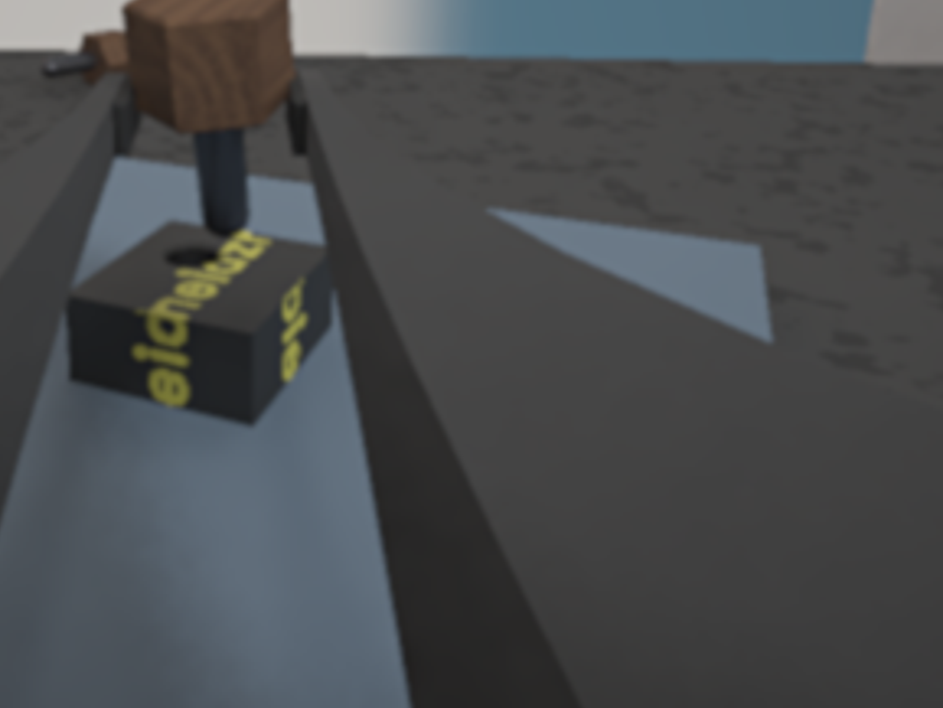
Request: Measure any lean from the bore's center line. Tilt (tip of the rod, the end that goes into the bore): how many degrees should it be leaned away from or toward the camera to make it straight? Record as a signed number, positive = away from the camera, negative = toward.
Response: -9°
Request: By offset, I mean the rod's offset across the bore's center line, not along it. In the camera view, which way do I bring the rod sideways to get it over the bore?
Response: To the left
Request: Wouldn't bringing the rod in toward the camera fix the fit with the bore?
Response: No
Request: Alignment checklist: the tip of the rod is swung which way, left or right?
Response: right
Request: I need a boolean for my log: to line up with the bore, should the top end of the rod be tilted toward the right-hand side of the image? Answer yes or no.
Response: yes
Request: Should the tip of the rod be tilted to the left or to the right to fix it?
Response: The tip should be tilted to the left.
